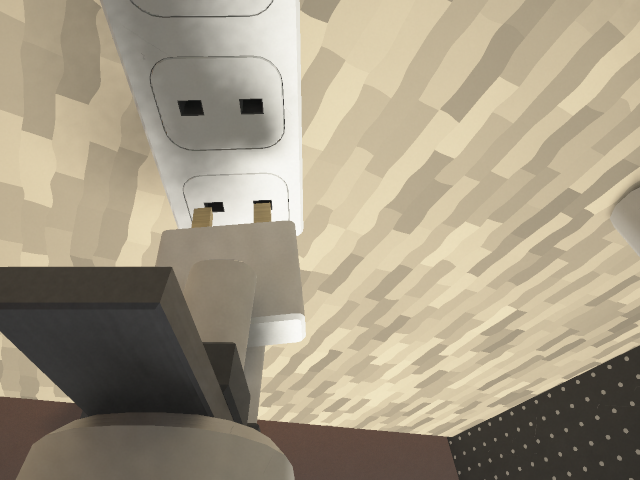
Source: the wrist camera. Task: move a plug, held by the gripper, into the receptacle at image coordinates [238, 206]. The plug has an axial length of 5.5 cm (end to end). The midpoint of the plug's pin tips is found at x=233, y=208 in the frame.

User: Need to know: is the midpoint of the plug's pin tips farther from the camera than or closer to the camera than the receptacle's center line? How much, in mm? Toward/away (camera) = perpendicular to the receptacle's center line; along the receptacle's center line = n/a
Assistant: closer, 20.2 mm

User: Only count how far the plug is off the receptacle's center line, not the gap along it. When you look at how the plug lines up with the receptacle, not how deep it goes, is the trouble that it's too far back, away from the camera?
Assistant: No

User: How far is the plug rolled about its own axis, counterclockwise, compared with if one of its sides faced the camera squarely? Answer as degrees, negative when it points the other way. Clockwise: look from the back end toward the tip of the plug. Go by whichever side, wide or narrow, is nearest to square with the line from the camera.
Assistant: 11

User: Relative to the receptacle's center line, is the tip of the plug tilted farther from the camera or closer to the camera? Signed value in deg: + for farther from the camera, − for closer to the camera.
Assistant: 0

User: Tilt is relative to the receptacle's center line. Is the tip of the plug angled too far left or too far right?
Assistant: Too far left

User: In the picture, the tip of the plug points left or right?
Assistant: left

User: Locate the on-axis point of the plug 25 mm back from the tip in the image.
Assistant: x=231, y=258

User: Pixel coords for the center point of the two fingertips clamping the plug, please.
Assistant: x=232, y=302

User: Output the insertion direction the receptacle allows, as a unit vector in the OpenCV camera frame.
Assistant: [-0.09, -0.73, 0.68]

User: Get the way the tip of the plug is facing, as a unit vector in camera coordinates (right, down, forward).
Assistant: [-0.12, -0.73, 0.67]

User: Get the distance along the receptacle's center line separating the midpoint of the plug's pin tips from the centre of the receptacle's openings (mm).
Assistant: 24.1 mm

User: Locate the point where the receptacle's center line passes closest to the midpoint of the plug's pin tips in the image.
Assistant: x=235, y=244

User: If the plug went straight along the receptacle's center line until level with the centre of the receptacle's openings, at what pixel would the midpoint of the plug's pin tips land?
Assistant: x=236, y=170

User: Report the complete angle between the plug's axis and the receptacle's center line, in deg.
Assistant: 2°
